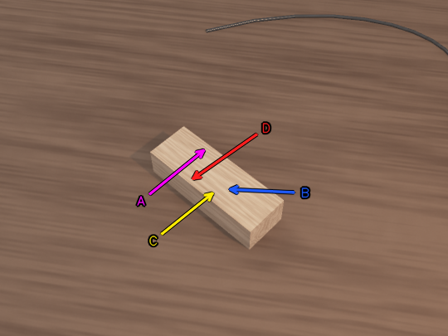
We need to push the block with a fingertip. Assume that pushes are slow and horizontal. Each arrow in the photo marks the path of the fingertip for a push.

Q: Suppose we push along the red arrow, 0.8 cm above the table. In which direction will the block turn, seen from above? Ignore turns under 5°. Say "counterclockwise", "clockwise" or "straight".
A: counterclockwise
